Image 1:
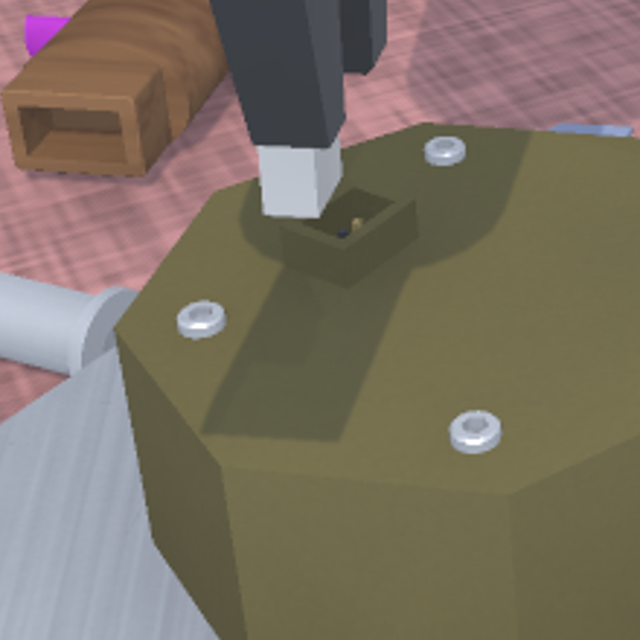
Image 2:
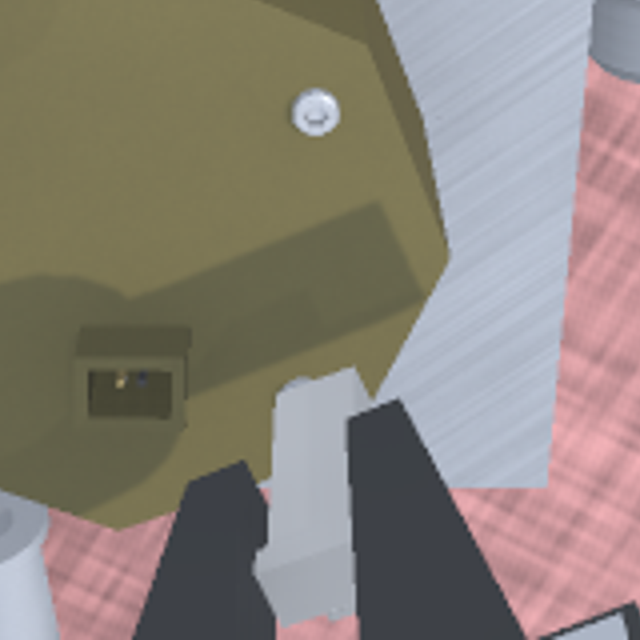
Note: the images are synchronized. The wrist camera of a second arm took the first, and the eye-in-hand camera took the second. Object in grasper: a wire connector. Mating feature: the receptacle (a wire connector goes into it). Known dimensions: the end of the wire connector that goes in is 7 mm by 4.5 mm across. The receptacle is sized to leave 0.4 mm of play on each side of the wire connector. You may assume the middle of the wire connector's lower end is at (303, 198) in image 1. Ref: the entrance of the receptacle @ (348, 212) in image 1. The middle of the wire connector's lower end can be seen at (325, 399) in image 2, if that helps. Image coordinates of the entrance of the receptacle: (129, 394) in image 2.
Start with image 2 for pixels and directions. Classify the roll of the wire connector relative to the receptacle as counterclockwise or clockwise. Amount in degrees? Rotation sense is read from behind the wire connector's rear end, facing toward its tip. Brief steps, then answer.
Across its tip, its midline runs from (286, 413) to (364, 385)
Matched to the receptacle, that would run from (283, 397) to (367, 401)
So it's rolled about 26° counterclockwise
Final answer: Counterclockwise, 26°
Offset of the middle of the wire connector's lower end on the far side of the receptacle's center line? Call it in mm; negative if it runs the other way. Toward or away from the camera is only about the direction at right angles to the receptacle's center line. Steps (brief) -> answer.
Image 2: tip at (325, 399), receptacle at (129, 394)
Image 1: tip at (303, 198), receptacle at (348, 212)
Let g be the gap along the axis, d the offset away from image 2's camera, and s the offset to the right in image 2
s ≈ 17.1 mm
In image 2 it looks -0.9 mm out along the axis: 0.64 g + 0.76 d - 0.07 s = -0.9
In image 1 it looks -3.4 mm across the axis (right is positive): -0.72 d - 0.7 s = -3.4
Solving: g = 14.6 mm, d = -11.9 mm
Final answer: -11.9
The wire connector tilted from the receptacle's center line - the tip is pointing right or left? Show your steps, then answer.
Tip at (325, 399)
10 mm back along its center line: (324, 494)
If it were straight, that would be at (331, 494)
The difference has a component of 6.6 px left
At about 13.13 px/mm, that's 6.6 / 13.13 = 0.5 mm
Its rear end leans asin(0.5 / 10) = 3° that way, so its tip points right
Final answer: Right
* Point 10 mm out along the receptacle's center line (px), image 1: (338, 121)
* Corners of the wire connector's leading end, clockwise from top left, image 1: (289, 176), (342, 179), (318, 220), (263, 217)
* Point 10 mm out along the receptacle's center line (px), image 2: (119, 477)
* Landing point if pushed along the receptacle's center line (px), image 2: (319, 286)
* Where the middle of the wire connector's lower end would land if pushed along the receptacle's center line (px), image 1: (321, 342)
